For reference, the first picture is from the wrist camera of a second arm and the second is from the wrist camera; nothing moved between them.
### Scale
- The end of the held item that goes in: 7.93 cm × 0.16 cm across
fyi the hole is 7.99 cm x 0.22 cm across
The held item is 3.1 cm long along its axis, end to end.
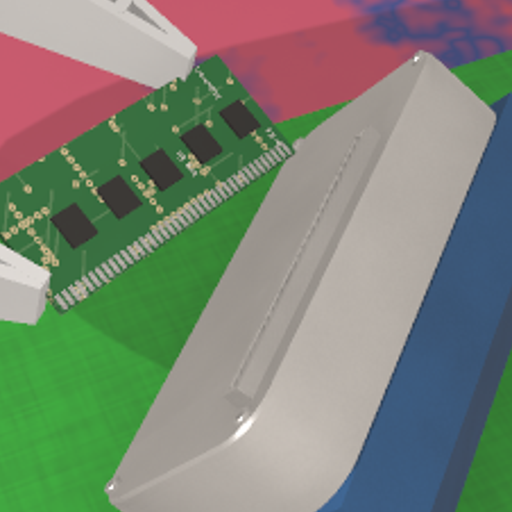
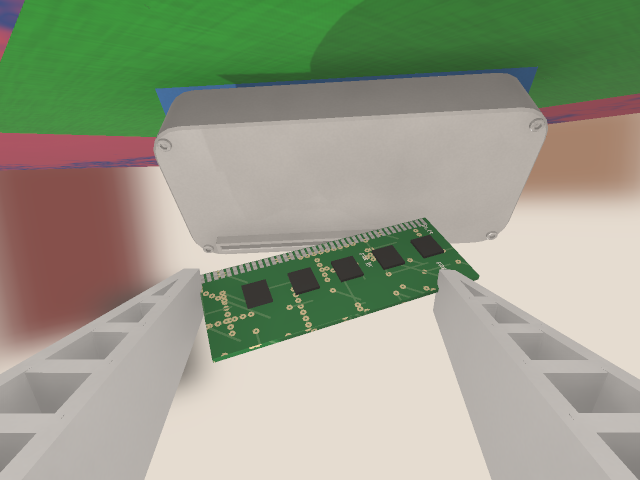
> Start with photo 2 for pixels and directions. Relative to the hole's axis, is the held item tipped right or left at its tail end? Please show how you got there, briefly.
Leading end at x=319, y=245
30 mm back along its center line: x=356, y=312
If it were straight, that would be at x=321, y=326
The difference has a component of 35.8 px right
At about 3.59 px/mm, that's 35.8 / 3.59 = 10.0 mm
Its tail end leans asin(10.0 / 30) = 19° that way, so its leading end points left
Answer: Right
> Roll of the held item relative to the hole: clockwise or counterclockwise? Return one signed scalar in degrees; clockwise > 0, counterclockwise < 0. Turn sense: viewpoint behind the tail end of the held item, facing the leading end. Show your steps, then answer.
Across its leading end, its midline runs from x=203, y=275 to x=420, y=219
Matched to the hole, that would run from x=205, y=280 to x=421, y=214
So it's rolled about 4° clockwise
Answer: 4
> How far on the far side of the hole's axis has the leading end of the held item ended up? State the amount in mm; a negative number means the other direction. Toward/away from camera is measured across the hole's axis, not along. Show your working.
Photo 2: leading end at x=319, y=245, hole at x=320, y=243
Photo 1: leading end at x=187, y=228, hole at x=301, y=249
Let g be the gap along the axis, d the offset away from photo 2's camera, and s the offset to the right in photo 2
s ≈ -0.1 mm
In photo 2 it looks 0.7 mm out along the axis: 0.75 g + 0.66 d = 0.7
In photo 1 it looks 22.8 mm out along the axis: 0.96 g - 0.21 d + 0.17 s = 22.8
Solving: g = 19.2 mm, d = -20.8 mm
Answer: -20.8
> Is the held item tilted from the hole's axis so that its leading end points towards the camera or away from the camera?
Away
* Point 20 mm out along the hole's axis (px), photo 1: x=234, y=191
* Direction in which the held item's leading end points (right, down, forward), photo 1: [0.63, 0.77, -0.11]
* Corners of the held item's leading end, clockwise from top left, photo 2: x=202, y=273, x=420, y=218, x=419, y=221, x=203, y=277
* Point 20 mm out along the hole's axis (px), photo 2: x=320, y=284
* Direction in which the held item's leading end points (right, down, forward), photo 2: [-0.35, -0.62, 0.70]
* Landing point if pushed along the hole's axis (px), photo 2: x=319, y=205
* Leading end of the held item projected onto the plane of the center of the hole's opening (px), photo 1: x=249, y=281
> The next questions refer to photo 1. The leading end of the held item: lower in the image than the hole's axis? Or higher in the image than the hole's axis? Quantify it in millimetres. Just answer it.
Lower, 12.9 mm
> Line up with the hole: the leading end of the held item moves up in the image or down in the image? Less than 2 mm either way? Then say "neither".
Up
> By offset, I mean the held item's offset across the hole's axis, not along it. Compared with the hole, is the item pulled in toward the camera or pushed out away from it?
Pushed out
